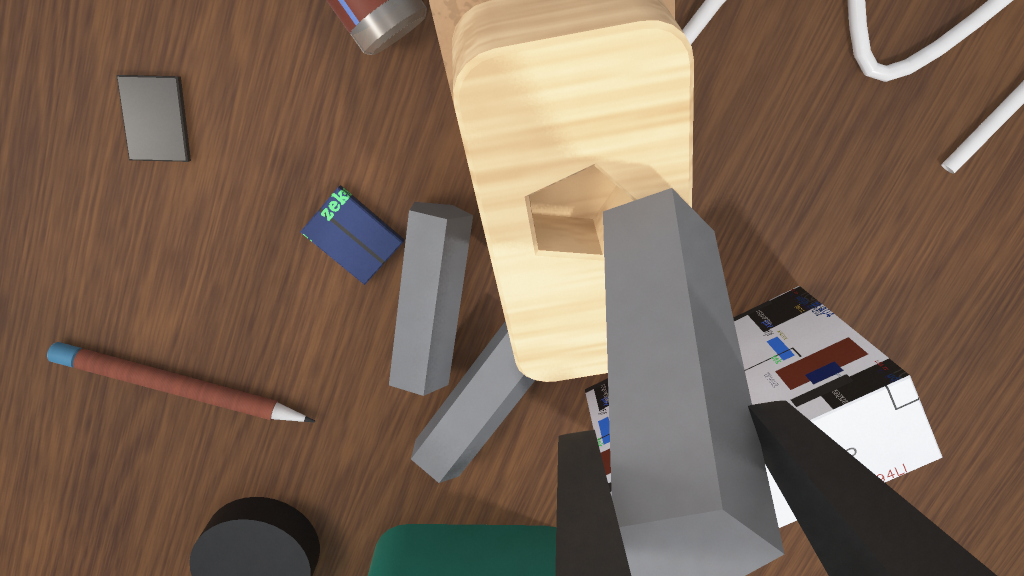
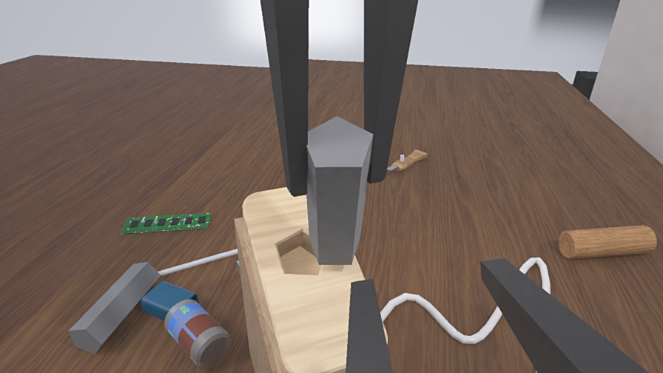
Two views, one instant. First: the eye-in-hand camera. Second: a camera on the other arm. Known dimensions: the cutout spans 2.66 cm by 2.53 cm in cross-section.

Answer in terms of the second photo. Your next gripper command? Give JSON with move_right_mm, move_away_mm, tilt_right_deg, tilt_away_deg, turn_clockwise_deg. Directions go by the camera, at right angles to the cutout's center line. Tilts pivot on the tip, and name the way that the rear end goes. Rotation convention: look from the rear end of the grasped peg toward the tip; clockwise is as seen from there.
{"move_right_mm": -14.9, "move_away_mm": -5.2, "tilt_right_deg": 8, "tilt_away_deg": 4, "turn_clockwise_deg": 0}

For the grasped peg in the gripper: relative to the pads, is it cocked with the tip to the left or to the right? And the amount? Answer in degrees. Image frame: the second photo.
9° right
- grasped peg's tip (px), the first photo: [653, 235]
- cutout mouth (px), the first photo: [581, 218]
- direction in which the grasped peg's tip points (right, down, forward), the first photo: [0.07, -0.68, 0.73]
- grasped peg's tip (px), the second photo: [334, 244]
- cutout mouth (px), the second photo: [302, 253]
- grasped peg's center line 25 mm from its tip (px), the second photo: [335, 218]
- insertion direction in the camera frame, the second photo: [-0.15, 0.62, 0.77]
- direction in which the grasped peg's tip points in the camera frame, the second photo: [-0.01, 0.59, 0.81]
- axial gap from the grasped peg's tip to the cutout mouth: 7.2 mm
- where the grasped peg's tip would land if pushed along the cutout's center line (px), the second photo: [332, 252]
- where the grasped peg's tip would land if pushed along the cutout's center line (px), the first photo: [646, 217]
